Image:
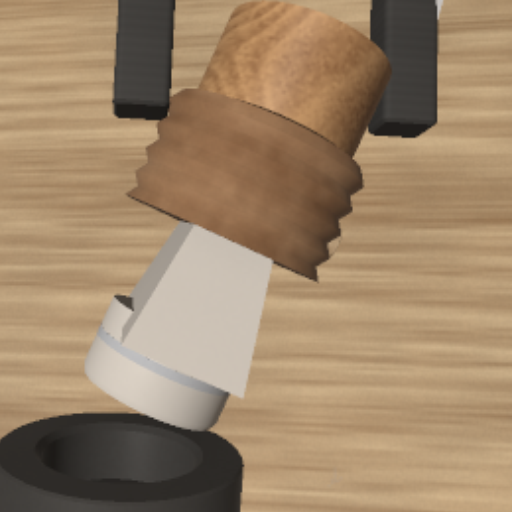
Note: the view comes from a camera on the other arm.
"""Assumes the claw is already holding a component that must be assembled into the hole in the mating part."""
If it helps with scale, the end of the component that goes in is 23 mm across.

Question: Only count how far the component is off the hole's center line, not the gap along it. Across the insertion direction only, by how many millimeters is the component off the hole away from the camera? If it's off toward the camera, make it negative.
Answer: +5 mm

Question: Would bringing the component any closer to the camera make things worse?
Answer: No

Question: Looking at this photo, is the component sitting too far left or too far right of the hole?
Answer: It's sitting too far right.

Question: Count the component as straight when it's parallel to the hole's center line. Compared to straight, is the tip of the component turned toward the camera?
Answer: Yes

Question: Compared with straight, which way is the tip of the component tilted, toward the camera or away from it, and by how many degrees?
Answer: Toward the camera, 1.7°

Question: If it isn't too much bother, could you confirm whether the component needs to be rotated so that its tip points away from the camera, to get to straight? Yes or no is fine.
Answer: Yes

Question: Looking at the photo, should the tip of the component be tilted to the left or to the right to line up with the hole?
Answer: To the right.

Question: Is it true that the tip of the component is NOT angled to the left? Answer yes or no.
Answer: no

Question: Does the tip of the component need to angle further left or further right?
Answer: Further right
